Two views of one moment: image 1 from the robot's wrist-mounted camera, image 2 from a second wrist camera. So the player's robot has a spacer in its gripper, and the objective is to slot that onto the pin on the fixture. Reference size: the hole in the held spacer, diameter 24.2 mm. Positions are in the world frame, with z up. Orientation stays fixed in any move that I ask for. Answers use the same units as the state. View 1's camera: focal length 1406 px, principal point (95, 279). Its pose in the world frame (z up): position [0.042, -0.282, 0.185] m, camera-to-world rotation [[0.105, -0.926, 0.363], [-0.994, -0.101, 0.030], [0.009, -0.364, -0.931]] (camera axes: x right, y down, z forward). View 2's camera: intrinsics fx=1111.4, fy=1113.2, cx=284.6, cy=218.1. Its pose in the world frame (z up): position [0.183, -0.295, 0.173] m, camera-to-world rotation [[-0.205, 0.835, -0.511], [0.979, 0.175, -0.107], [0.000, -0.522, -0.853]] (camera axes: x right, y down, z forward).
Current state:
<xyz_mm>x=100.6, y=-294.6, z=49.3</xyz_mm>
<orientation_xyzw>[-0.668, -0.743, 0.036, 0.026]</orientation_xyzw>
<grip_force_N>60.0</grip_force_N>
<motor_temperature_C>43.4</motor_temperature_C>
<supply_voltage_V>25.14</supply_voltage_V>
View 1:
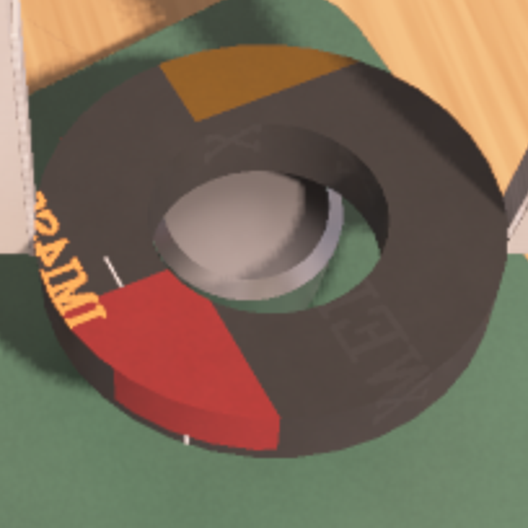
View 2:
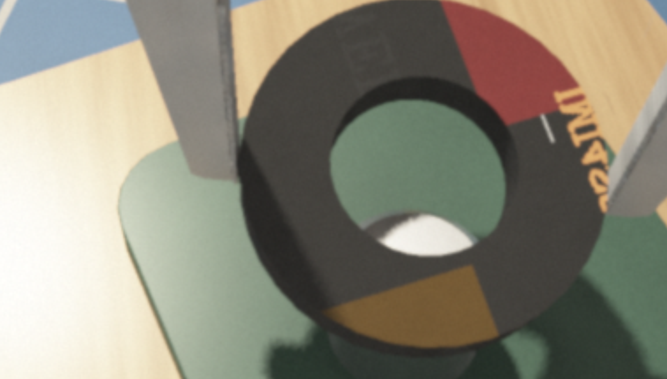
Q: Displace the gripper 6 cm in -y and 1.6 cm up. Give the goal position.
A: x=100.6, y=-354.6, z=65.3
